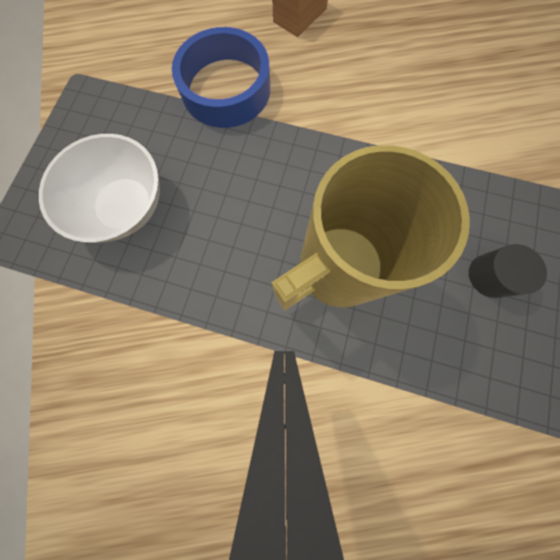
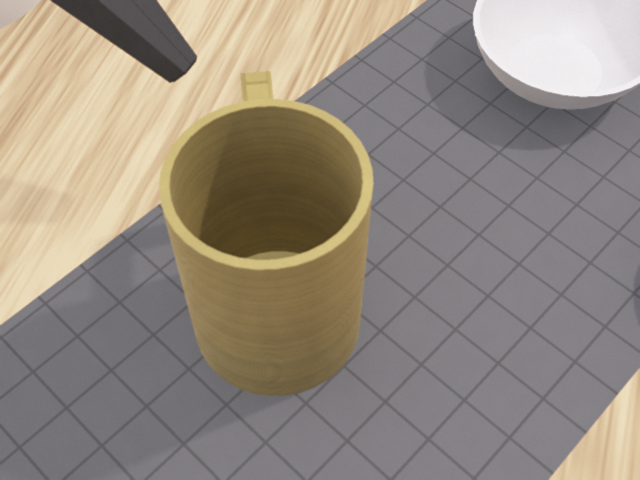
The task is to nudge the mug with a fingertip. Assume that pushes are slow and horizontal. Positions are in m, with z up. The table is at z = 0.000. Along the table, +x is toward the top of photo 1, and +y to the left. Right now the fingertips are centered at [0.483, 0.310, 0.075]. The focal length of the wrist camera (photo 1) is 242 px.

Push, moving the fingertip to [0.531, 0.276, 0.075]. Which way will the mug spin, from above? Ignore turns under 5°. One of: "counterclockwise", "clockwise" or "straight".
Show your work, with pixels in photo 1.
The push goes from [284, 356] to [344, 268].
In photo 1, it goes mostly up.
The center of mass is at [348, 255]. Projected to the push's height, it's at [361, 239].
The push's line passes through the center of mass.
Pushing up, through the center of mass, slides it with almost no turn.
Answer: straight
